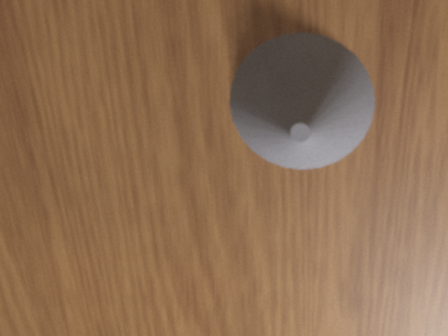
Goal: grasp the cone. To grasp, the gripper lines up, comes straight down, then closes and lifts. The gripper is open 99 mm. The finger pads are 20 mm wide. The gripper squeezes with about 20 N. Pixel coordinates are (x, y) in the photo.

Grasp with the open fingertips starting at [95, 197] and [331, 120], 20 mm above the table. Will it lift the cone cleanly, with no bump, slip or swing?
No
